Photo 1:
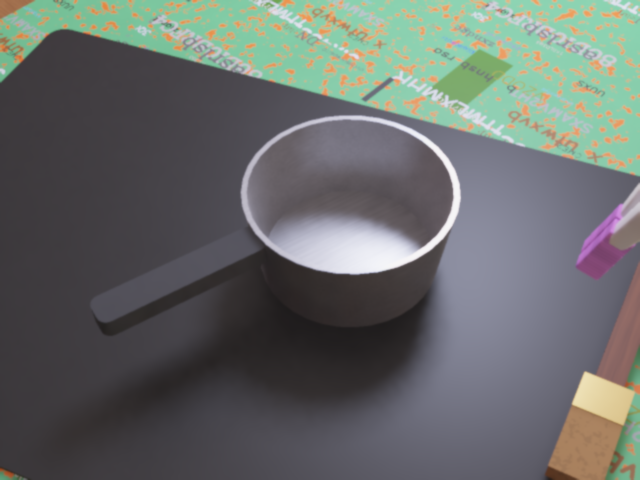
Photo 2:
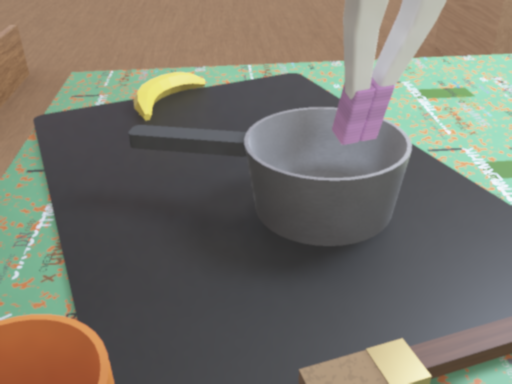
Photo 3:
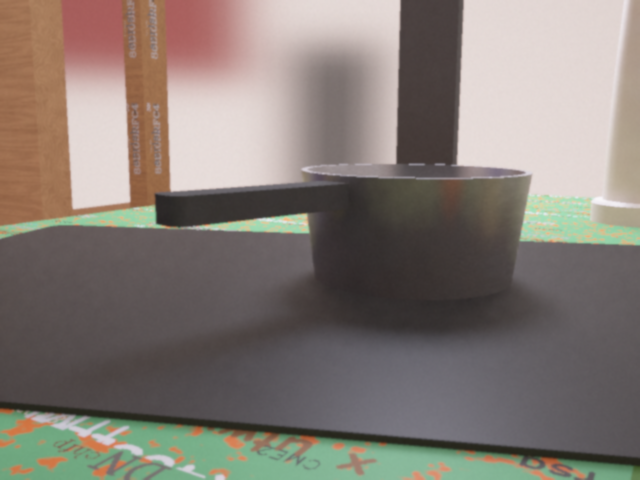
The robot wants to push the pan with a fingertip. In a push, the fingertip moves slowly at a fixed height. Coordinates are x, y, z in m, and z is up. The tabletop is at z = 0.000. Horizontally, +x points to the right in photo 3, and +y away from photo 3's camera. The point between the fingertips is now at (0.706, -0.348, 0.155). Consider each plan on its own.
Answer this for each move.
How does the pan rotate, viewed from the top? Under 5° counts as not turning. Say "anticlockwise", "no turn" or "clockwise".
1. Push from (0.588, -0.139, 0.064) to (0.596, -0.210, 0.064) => clockwise
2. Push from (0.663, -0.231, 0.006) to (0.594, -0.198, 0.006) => anticlockwise
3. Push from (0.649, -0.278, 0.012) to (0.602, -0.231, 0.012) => anticlockwise
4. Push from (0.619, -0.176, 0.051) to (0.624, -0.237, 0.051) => clockwise
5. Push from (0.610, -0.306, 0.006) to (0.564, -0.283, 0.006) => clockwise
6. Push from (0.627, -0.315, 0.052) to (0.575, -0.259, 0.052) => no turn
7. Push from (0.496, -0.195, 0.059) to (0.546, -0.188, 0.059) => clockwise
